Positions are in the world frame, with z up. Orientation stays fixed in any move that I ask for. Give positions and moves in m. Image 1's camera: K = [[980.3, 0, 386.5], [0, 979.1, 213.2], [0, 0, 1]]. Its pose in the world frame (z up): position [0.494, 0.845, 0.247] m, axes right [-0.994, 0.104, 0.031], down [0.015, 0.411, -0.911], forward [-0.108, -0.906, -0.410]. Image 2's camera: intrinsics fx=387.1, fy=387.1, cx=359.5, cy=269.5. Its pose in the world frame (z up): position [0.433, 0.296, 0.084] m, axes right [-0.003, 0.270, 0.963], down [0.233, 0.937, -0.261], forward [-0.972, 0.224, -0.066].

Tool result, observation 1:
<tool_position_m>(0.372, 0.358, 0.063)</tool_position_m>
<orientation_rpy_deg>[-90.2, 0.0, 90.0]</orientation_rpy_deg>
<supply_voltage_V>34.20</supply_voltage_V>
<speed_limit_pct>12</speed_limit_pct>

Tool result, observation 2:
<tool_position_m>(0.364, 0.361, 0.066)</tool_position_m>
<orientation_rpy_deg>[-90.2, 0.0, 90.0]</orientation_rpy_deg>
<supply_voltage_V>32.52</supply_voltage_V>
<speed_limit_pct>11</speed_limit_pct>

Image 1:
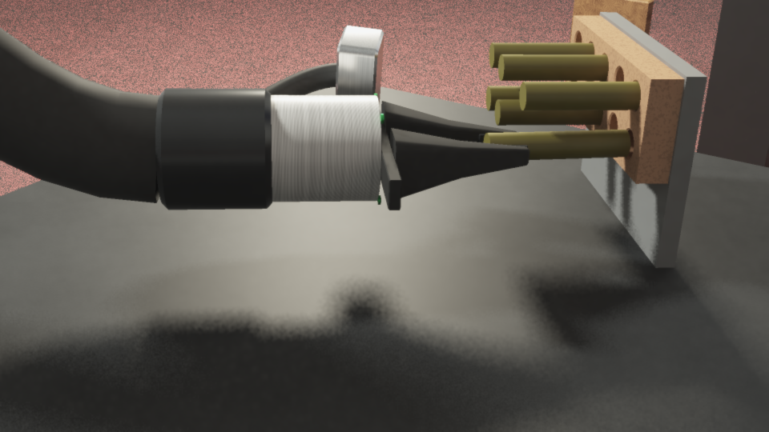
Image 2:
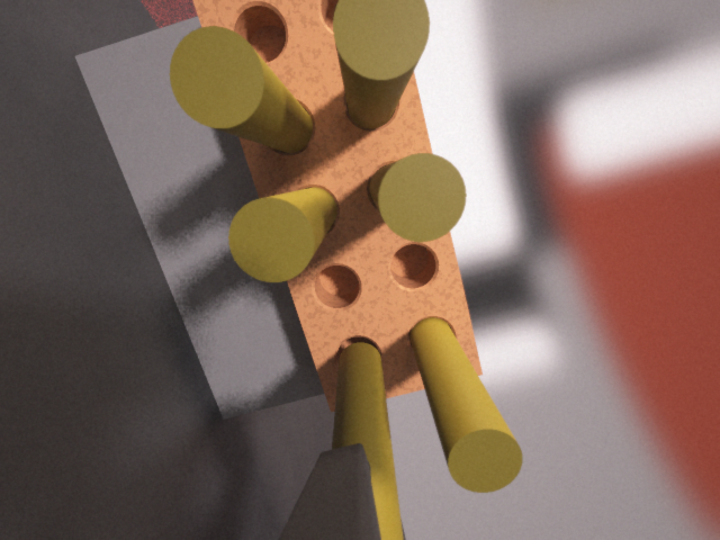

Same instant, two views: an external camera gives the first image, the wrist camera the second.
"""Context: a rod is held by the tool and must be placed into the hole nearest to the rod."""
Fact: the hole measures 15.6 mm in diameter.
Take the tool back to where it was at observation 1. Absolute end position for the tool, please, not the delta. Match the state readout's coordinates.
(0.372, 0.358, 0.063)
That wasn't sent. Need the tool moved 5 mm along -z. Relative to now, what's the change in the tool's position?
(0.000, 0.000, -0.005)
